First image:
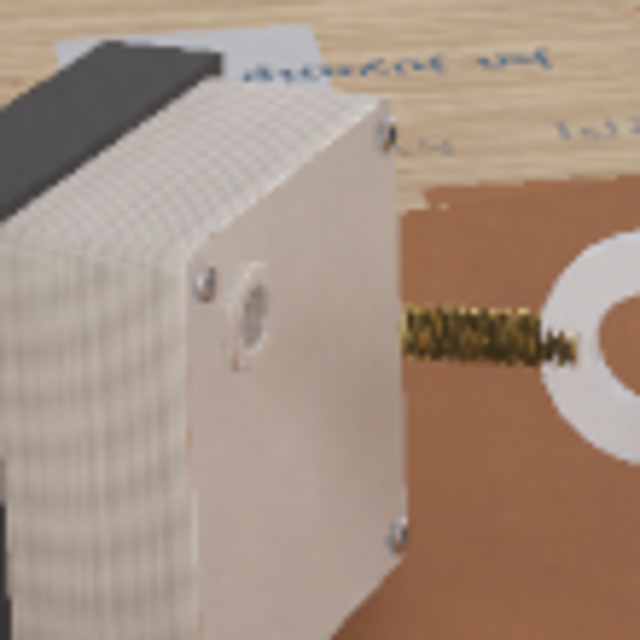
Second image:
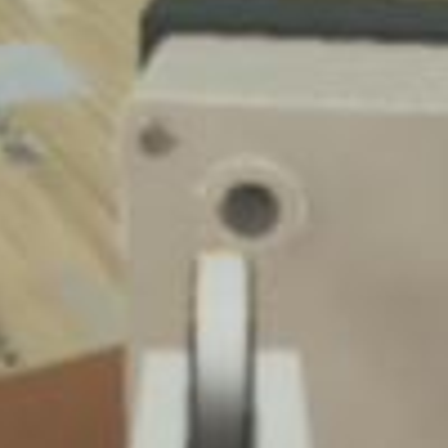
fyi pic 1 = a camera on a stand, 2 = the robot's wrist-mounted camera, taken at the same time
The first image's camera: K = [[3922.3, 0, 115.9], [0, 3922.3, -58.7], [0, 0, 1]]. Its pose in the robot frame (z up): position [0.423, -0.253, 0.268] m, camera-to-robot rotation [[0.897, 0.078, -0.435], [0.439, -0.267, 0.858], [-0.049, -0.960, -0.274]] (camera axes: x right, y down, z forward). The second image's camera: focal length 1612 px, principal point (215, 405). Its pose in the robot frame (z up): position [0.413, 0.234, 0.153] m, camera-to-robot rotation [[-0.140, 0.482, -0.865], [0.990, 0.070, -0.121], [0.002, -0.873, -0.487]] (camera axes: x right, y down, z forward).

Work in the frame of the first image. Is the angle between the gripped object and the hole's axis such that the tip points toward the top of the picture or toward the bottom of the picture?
Down
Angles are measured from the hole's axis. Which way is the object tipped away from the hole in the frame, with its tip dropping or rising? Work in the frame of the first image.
dropping
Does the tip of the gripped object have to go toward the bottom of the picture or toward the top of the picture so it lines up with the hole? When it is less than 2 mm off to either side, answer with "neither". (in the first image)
neither
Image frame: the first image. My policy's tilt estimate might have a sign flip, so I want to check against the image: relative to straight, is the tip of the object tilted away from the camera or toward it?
The tip is tilted toward the camera.
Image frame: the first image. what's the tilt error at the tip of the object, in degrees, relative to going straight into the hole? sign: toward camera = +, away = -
+7°
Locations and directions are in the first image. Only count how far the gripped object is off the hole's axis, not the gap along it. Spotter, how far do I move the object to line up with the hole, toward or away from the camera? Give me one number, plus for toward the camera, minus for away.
-1.2 mm
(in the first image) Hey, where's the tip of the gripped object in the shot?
(405, 330)
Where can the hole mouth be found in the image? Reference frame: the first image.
(256, 318)
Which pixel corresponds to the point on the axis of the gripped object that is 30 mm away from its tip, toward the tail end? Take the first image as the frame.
(623, 346)
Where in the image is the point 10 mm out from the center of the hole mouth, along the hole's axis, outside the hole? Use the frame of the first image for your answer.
(322, 326)
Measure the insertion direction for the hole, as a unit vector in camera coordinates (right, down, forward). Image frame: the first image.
[-0.90, -0.08, 0.44]
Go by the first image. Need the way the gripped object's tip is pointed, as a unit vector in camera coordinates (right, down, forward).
[-0.95, -0.04, 0.32]
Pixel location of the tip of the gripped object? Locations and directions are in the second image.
(221, 271)
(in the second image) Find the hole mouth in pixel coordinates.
(249, 213)
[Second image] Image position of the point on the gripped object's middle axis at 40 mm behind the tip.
(221, 428)
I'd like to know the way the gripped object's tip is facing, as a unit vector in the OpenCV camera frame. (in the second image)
[0.01, -0.48, 0.88]
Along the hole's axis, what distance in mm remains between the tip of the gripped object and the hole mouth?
22.7 mm
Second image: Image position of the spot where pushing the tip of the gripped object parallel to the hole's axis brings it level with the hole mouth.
(244, 203)
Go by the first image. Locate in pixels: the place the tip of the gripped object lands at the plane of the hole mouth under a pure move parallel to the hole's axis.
(253, 311)
